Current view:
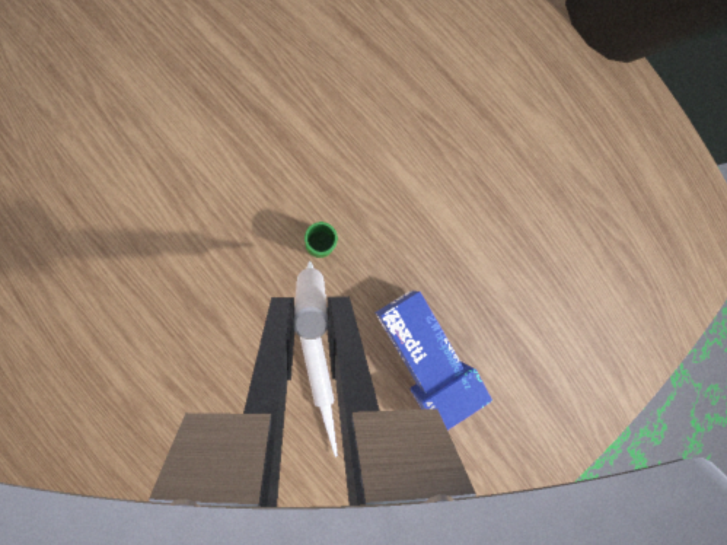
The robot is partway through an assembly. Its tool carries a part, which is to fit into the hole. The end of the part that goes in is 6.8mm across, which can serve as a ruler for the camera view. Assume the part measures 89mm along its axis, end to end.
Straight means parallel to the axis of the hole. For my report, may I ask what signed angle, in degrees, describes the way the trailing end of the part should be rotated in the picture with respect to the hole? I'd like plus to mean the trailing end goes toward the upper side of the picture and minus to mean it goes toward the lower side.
+15.5°

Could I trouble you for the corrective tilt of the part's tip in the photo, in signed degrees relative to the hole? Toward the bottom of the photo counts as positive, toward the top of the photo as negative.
+15.5°

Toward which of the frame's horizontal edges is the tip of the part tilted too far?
Toward the top edge

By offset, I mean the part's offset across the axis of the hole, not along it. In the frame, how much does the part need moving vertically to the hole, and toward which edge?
12.7 mm, toward the top edge

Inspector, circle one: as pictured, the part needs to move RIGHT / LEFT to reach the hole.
Right
